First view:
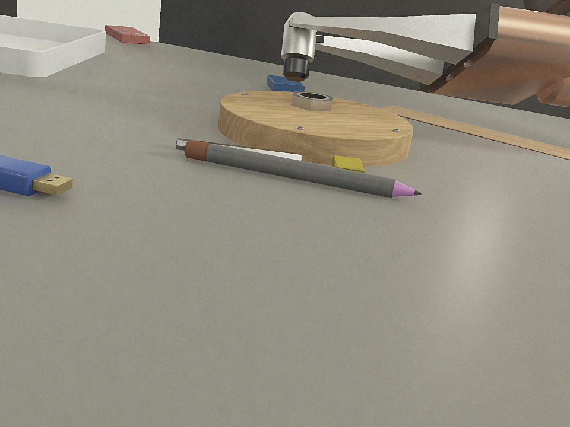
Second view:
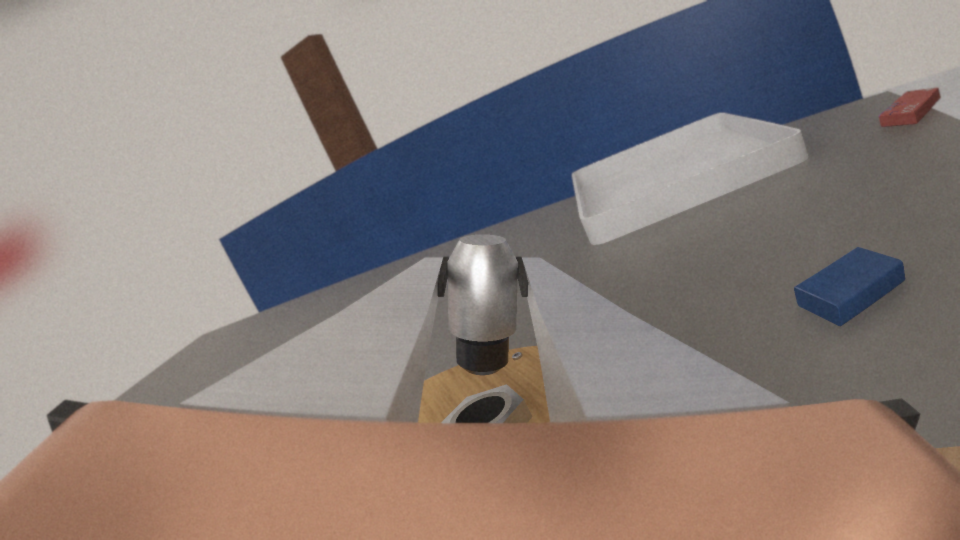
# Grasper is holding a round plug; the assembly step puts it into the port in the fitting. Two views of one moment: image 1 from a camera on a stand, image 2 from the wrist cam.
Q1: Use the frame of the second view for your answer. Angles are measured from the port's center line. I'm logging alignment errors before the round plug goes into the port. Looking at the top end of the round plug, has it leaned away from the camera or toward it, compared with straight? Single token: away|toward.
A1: toward

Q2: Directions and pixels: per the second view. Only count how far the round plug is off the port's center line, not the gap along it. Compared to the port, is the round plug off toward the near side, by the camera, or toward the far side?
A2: Toward the far side, 11.2 mm.

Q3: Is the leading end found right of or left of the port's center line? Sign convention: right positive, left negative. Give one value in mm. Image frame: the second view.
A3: 7.5

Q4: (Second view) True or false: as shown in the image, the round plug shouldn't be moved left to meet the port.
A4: False

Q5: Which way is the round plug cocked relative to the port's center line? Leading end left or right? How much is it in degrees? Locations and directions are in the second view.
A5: left, 24°
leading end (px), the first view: (295, 79)
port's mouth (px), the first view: (313, 96)
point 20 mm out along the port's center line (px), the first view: (317, 65)
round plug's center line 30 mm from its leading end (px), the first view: (299, 34)
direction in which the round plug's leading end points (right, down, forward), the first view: [-0.10, 0.99, -0.09]
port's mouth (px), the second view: (480, 412)
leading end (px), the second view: (482, 366)
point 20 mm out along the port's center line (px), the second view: (451, 360)
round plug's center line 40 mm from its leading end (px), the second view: (482, 247)
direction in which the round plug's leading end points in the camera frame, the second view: [0.00, 0.96, 0.29]
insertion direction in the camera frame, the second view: [0.42, 0.87, 0.25]
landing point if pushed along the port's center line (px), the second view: (493, 388)
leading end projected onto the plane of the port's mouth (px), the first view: (293, 92)

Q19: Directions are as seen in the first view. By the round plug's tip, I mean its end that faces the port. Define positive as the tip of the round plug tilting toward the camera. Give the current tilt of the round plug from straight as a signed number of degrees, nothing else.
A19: 25

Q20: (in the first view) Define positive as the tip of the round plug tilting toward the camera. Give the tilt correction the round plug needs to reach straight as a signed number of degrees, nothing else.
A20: -25
